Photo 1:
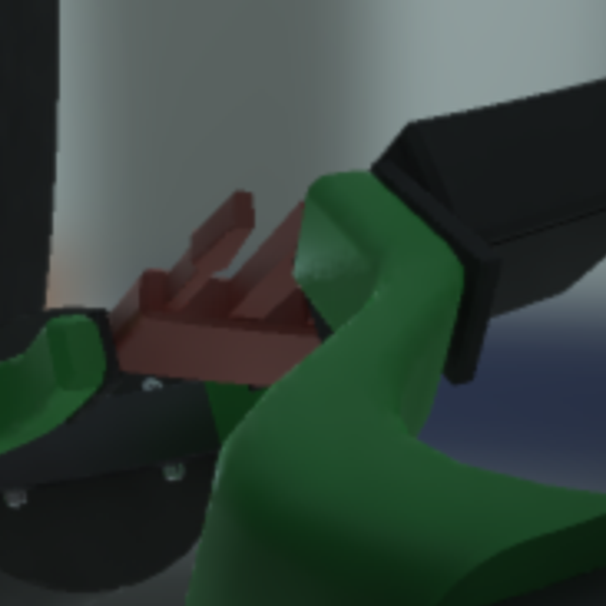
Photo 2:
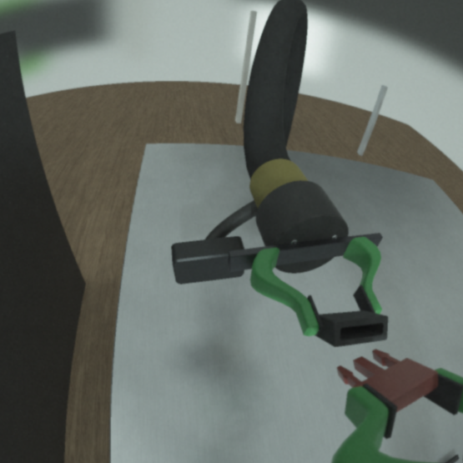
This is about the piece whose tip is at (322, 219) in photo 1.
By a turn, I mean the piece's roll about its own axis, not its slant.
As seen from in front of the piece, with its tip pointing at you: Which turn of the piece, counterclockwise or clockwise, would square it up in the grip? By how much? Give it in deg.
Counterclockwise, 17°

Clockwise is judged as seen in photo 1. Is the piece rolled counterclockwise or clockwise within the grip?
Clockwise

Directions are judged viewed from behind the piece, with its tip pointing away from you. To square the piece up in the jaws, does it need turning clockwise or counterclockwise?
Clockwise

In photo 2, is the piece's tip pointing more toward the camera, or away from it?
Away
